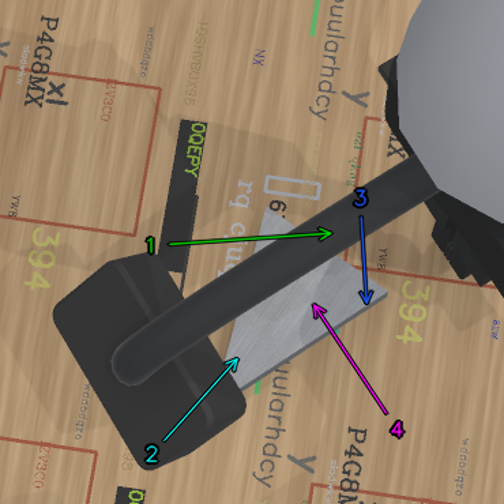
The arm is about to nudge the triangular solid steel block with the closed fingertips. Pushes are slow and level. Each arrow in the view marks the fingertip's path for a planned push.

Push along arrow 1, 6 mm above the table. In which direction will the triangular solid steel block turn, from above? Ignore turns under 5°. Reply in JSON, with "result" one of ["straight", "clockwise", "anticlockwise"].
{"result": "clockwise"}
